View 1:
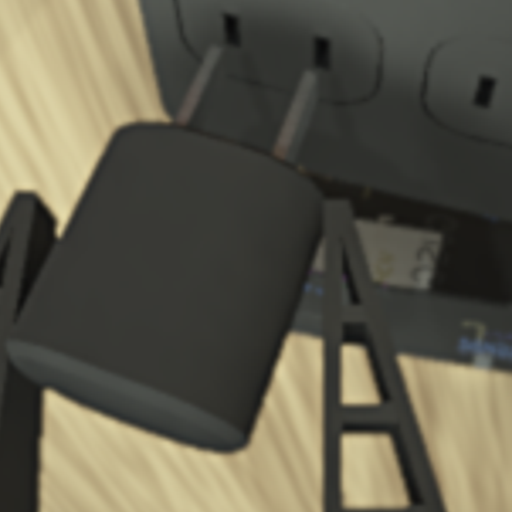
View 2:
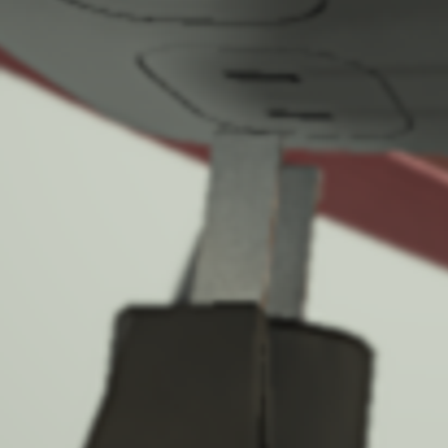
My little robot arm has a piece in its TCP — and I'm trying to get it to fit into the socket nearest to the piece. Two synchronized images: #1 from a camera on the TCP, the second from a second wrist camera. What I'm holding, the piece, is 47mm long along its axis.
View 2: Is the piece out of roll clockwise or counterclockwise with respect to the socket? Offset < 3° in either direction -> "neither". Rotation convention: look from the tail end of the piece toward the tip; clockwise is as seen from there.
neither
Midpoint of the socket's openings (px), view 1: [276, 41]
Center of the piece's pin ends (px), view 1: [265, 71]
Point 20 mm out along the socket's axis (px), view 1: [224, 166]
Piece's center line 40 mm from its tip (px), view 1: [145, 351]
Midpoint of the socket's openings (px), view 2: [281, 97]
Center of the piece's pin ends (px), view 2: [270, 149]
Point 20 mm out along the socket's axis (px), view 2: [255, 305]
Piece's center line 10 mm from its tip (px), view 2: [258, 253]
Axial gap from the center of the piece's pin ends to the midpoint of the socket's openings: 5.2 mm
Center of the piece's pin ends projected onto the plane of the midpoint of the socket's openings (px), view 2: [277, 96]
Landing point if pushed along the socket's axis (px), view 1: [278, 40]
